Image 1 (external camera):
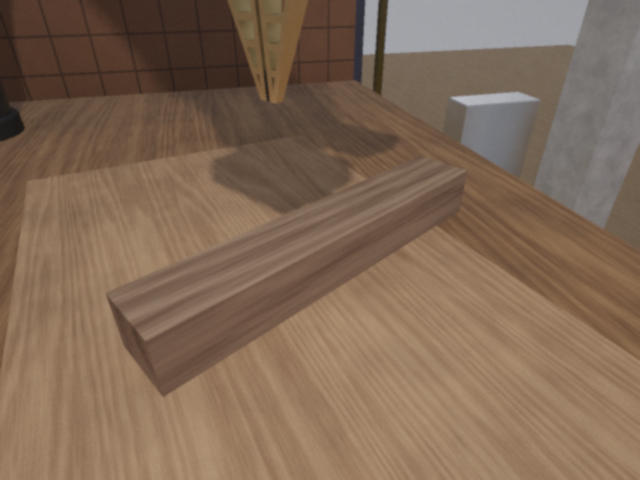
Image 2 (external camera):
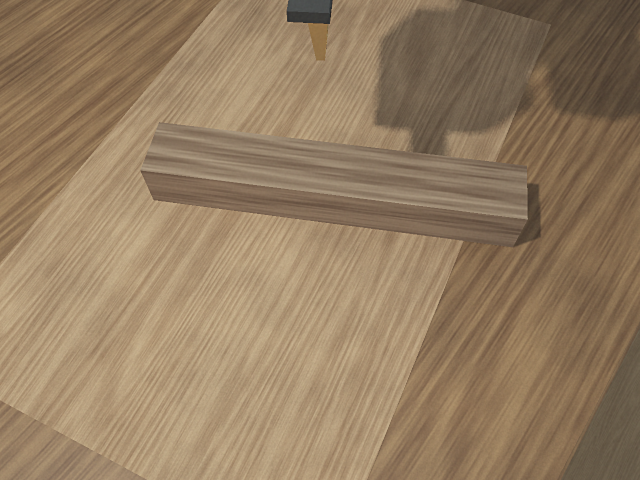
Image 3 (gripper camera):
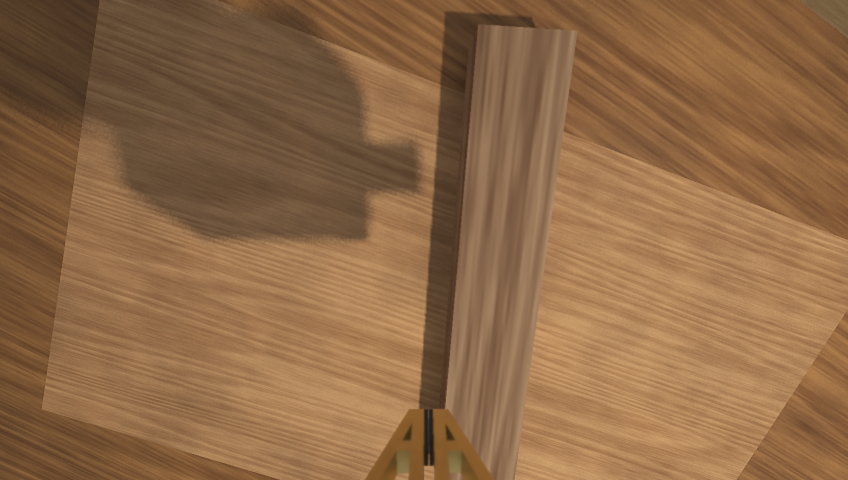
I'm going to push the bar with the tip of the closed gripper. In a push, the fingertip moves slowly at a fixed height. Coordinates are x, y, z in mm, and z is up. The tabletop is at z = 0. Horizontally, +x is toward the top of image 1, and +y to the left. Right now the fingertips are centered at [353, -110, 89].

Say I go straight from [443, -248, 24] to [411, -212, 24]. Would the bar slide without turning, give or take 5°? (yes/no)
yes
